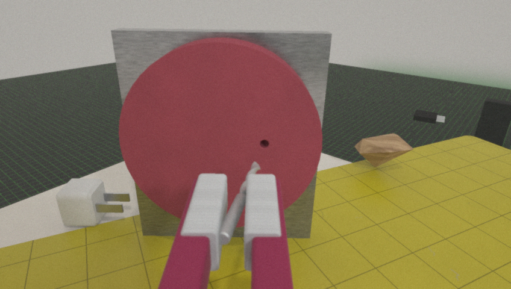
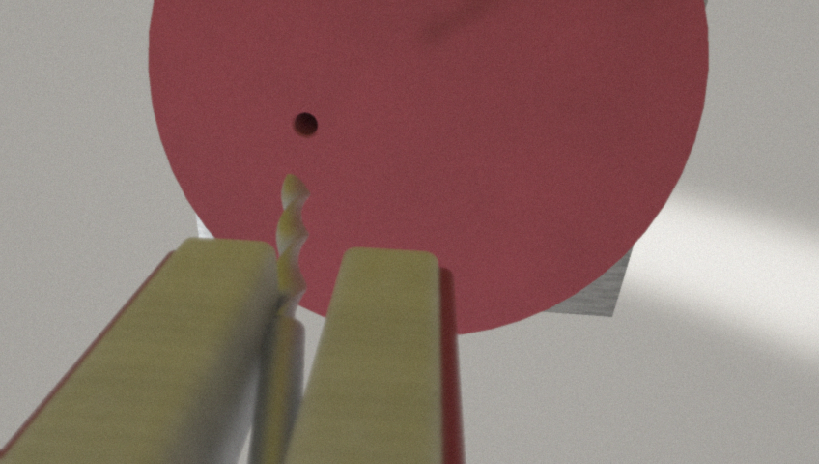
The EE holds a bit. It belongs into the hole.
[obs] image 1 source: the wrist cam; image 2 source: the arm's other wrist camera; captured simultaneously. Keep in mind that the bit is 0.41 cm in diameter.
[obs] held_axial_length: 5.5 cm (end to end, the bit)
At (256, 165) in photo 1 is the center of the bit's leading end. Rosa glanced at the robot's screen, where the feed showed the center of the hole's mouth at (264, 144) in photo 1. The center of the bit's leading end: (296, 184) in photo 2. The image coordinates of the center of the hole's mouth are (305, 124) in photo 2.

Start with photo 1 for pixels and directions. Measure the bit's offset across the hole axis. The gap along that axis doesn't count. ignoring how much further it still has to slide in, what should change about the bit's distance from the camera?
make it farther
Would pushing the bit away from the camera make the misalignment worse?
No
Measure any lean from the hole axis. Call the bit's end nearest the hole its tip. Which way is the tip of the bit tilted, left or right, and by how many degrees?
Right, 10 degrees
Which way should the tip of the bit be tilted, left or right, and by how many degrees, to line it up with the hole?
Left, 10 degrees
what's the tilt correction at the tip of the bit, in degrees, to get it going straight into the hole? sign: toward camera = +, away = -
+6°
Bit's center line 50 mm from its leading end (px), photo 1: (227, 229)
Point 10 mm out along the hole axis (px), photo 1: (264, 153)
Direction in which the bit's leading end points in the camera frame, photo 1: [0.18, -0.32, 0.93]
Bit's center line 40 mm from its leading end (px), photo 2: (278, 408)
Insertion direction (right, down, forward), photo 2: [0.05, -0.48, 0.88]
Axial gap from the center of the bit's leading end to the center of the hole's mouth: 25 mm
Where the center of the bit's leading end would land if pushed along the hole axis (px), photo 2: (326, 132)
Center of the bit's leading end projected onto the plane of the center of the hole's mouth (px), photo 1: (256, 142)
